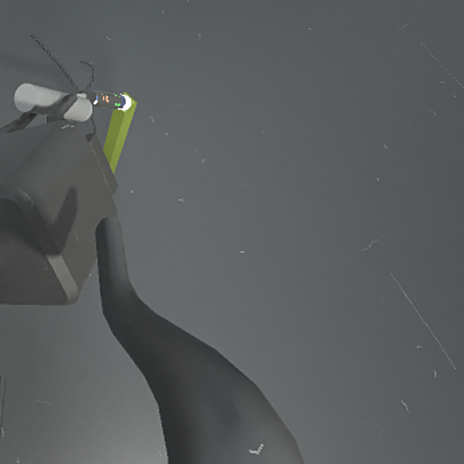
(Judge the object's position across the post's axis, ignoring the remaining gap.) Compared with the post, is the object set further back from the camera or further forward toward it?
Further forward
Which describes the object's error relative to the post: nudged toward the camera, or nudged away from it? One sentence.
It's nudged toward the camera.
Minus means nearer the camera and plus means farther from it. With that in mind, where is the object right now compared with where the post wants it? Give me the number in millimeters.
-10 mm
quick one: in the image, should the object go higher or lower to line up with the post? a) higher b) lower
a
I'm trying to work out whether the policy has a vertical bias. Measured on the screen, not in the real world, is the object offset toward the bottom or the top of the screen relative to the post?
Bottom
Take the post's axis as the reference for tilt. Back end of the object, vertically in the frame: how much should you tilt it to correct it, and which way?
3°, down
